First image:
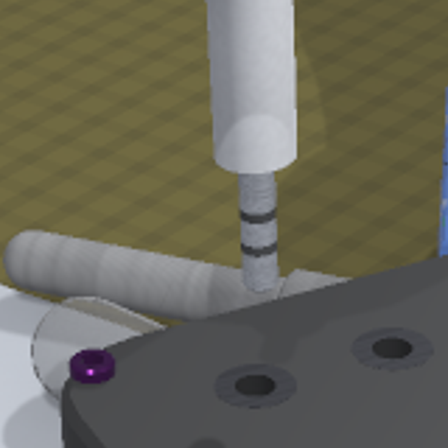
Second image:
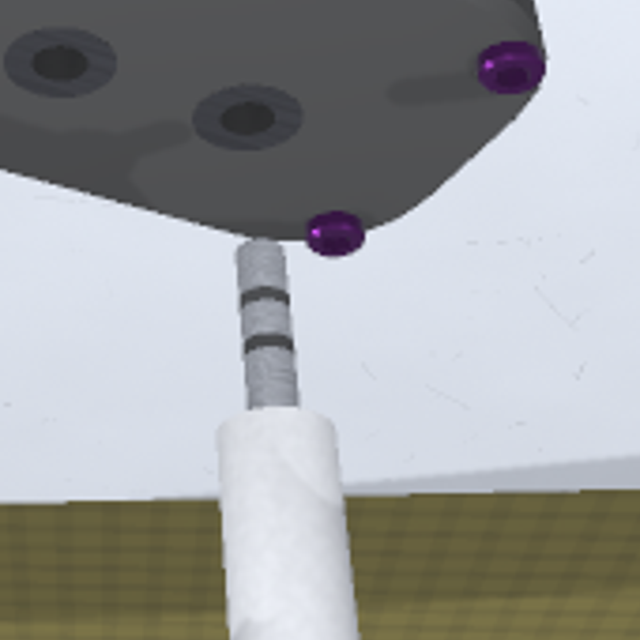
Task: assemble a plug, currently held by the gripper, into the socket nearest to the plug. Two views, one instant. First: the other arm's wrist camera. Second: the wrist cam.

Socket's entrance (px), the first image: (255, 386)
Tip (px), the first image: (260, 286)
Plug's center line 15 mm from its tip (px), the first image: (255, 145)
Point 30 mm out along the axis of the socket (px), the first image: (256, 110)
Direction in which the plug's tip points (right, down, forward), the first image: [0.08, 0.76, 0.64]
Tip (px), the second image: (259, 245)
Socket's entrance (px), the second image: (247, 118)
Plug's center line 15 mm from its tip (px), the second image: (277, 447)
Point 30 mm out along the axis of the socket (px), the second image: (277, 497)
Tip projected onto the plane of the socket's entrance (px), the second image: (248, 113)
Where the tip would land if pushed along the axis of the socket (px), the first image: (260, 388)
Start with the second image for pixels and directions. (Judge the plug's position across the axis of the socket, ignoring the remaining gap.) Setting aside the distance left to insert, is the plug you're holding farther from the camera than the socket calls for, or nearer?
Nearer
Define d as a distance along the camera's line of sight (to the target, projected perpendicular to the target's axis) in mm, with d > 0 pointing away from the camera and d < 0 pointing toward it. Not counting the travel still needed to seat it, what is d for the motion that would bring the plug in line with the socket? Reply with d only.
0.7
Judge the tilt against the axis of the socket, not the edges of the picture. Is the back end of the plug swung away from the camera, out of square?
Yes
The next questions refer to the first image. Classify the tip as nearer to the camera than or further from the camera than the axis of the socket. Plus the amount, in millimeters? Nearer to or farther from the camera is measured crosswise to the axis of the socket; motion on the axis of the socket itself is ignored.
0.5 mm nearer
